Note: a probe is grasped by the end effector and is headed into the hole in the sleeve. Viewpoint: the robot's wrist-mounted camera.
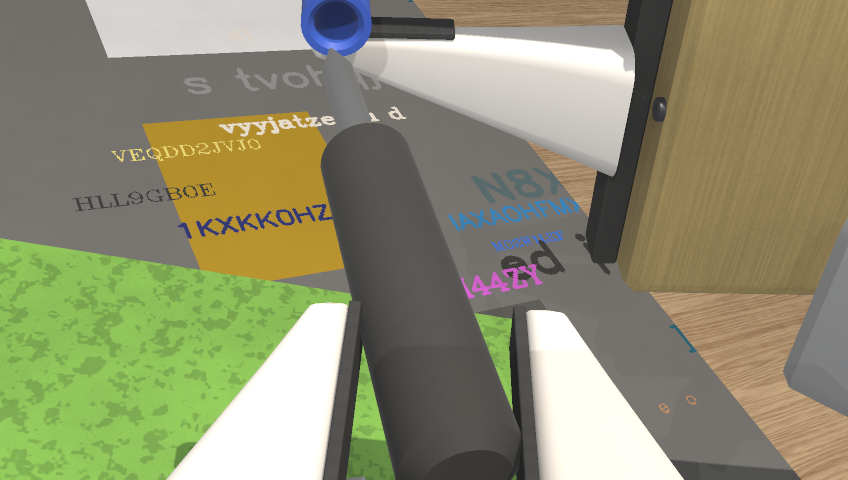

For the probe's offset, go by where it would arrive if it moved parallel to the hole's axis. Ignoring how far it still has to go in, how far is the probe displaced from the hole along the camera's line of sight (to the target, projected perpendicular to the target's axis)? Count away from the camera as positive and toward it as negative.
+1.4 mm

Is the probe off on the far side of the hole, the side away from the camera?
Yes

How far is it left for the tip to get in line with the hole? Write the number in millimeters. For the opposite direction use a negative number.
-0.9

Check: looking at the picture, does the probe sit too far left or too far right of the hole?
Too far left
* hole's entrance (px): [336, 24]
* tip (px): [331, 50]
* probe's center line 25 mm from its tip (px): [353, 122]
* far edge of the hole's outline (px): [336, 45]
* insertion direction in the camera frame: [-0.08, -0.62, 0.78]
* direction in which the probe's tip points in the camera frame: [-0.22, -0.62, 0.76]
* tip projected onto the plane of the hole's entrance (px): [331, 31]
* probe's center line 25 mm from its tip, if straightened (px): [330, 123]
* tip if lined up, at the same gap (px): [336, 43]
